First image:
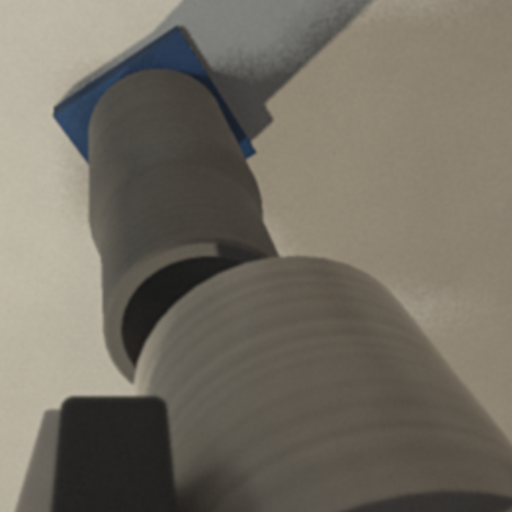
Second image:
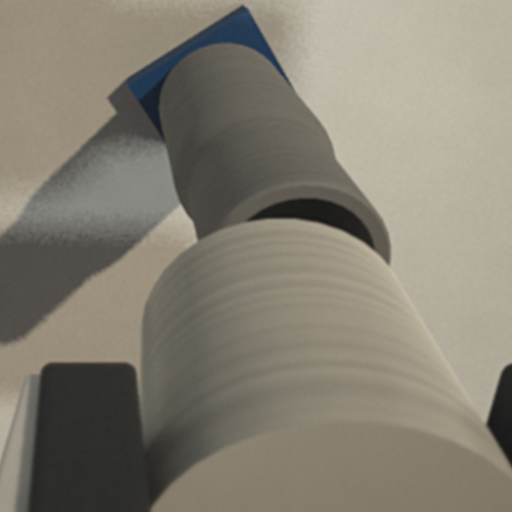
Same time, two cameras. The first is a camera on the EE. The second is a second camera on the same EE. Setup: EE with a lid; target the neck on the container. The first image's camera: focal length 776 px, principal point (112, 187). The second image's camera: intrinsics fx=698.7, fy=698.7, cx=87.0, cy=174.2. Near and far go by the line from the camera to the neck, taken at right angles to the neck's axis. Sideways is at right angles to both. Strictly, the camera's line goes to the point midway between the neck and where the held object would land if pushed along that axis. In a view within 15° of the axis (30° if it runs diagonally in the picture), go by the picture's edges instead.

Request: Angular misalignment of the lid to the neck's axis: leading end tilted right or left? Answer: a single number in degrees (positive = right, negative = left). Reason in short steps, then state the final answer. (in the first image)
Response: Leading end at (275, 380)
10 mm back along its center line: (310, 458)
If it were straight, that would be at (303, 458)
The difference has a component of 6.8 px right
At about 12.52 px/mm, that's 6.8 / 12.52 = 0.5 mm
Its rear end leans asin(0.5 / 10) = 3° that way, so its leading end points left
Answer: -3
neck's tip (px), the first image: (202, 328)
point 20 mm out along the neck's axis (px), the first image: (235, 465)
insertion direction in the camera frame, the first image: [-0.03, -0.40, 0.92]
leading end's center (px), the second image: (271, 334)
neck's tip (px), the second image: (298, 265)
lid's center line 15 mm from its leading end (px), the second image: (299, 444)
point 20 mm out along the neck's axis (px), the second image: (354, 382)
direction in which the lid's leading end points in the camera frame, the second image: [0.09, -0.39, 0.92]
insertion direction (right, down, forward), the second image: [0.03, -0.40, 0.92]
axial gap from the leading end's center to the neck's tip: 11.0 mm
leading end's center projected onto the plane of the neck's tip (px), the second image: (251, 276)
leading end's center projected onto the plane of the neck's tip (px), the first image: (252, 314)
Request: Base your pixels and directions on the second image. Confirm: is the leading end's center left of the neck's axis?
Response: yes
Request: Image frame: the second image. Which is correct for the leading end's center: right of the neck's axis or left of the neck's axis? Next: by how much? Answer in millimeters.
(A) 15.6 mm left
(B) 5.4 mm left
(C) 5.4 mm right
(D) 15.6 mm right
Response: B
